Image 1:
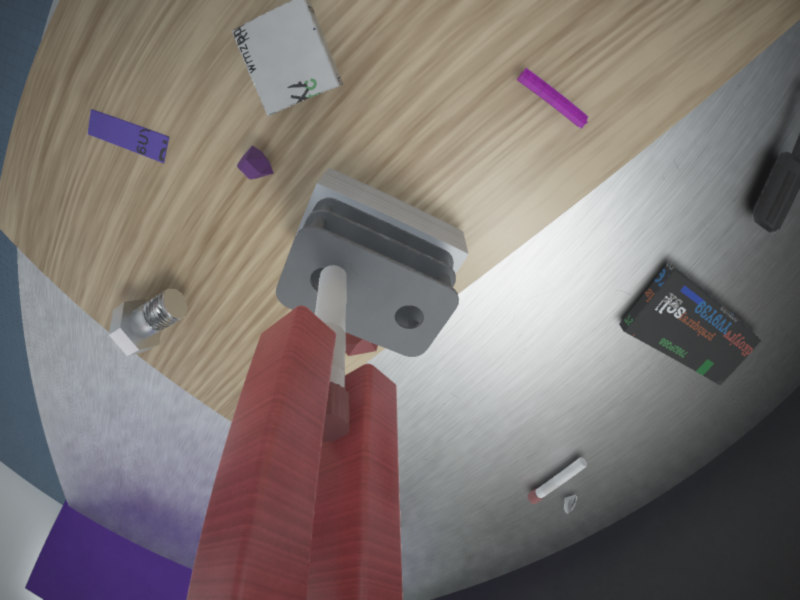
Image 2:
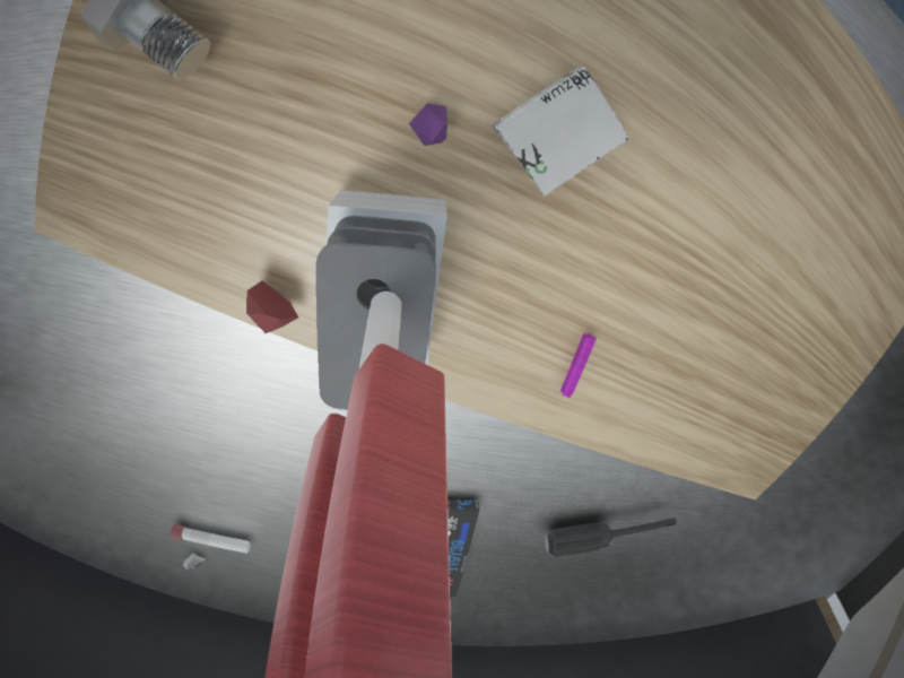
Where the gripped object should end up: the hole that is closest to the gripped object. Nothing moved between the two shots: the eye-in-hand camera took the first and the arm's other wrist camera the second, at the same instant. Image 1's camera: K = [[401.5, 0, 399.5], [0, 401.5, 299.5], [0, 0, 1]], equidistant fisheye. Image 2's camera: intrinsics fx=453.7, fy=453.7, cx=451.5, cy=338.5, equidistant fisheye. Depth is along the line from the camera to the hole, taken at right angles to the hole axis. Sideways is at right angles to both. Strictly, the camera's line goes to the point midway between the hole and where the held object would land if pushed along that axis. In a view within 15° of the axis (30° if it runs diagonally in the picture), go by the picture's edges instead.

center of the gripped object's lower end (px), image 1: (333, 275)
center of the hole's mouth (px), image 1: (324, 281)
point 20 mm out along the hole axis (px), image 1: (312, 312)
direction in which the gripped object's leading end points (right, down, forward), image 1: [-0.09, -0.60, 0.80]
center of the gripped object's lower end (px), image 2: (386, 303)
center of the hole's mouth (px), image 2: (374, 295)
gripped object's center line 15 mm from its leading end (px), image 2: (382, 333)
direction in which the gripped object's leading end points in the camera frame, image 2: [-0.03, -0.64, 0.77]
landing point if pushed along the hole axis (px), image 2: (386, 302)
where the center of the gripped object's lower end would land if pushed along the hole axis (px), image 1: (334, 274)
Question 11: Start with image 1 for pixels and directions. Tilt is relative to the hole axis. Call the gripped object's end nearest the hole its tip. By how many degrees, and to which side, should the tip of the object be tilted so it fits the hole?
8° to the right
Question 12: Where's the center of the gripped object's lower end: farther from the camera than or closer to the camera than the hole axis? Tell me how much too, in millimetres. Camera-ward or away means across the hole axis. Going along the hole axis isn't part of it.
closer, 4 mm
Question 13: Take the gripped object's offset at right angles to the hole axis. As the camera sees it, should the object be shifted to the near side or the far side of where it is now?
the far side
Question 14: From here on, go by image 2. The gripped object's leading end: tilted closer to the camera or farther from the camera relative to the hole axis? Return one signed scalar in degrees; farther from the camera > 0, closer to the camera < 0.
-8
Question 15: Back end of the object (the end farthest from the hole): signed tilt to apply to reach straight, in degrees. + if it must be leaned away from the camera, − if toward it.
-8°
